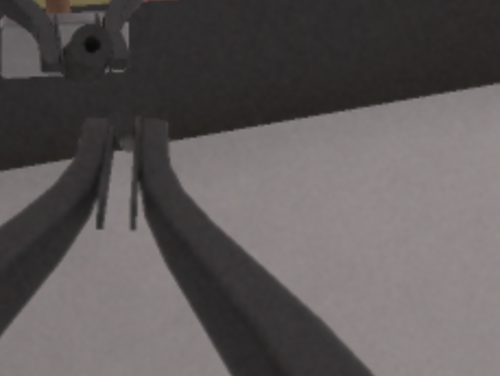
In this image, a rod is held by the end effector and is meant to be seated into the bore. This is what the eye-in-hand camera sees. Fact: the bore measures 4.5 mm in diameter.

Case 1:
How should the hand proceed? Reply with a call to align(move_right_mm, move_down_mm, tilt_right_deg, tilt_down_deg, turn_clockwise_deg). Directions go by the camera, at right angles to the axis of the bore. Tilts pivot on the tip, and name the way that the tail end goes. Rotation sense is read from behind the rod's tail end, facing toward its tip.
align(-10.1, -25.2, 12, 0, 0)
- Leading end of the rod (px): [129, 143]
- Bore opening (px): [91, 44]
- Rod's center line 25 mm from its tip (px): [125, 133]
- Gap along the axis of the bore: 1 mm
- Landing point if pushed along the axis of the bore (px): [128, 144]
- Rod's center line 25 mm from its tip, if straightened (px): [150, 134]
